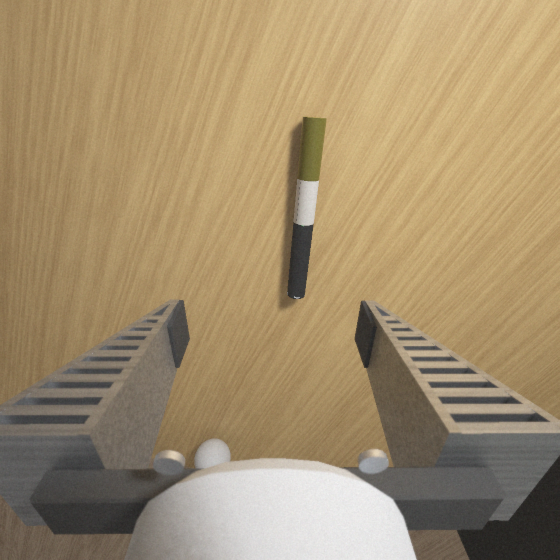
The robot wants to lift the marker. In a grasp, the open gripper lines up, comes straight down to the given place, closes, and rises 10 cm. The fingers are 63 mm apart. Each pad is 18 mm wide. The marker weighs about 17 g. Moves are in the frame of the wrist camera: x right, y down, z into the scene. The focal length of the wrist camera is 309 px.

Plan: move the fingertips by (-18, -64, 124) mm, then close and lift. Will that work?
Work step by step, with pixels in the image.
Open fingertips: (212, 216) and (293, 217)
Their height above the table: 9 mm
Way in: a finger hits the marker at (300, 230).
Answer: No.
